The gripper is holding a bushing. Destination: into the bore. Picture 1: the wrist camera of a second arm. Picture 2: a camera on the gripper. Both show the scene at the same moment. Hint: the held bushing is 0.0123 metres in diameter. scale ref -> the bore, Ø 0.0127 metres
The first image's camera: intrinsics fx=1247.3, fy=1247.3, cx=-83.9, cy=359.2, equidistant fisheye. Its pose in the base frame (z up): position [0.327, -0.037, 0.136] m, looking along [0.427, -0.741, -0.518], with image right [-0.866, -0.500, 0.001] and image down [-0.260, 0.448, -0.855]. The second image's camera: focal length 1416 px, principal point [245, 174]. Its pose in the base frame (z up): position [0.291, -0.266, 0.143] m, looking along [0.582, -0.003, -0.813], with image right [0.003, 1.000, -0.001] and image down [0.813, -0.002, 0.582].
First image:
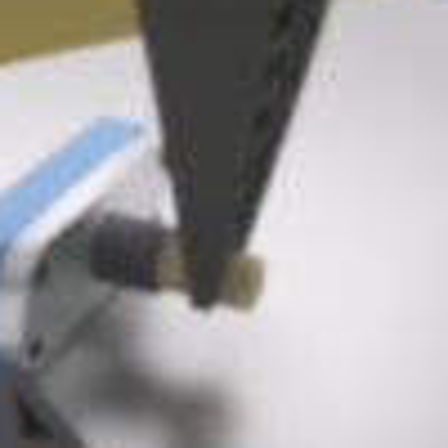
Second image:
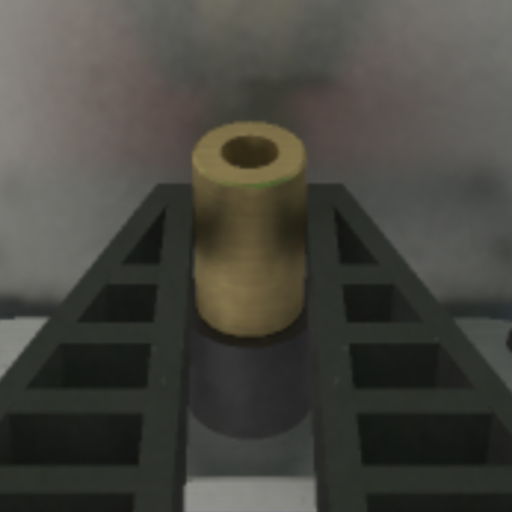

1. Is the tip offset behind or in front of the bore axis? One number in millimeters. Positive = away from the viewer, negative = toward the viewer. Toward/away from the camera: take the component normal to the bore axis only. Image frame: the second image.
0
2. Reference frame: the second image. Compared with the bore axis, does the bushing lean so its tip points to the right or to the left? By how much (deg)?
0°
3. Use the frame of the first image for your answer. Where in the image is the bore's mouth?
[165, 261]
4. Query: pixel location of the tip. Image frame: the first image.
[166, 261]
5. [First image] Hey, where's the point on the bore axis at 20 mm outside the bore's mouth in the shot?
[254, 284]
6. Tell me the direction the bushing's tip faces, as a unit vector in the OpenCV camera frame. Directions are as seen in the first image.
[-0.87, -0.26, 0.43]
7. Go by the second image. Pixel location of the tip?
[250, 300]
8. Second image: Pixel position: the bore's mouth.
[249, 302]
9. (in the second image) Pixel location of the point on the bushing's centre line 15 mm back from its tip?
[249, 196]
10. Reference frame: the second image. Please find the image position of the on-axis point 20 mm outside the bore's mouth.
[249, 160]
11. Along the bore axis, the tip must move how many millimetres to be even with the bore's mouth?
0 mm
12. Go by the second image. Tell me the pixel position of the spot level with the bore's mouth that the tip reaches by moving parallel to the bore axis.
[250, 301]
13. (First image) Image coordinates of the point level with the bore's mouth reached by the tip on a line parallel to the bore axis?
[165, 261]
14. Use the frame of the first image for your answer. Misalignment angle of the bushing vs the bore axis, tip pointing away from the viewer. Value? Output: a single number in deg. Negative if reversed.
0
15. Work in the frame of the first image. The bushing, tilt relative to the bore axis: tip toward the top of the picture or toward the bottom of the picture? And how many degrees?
0°
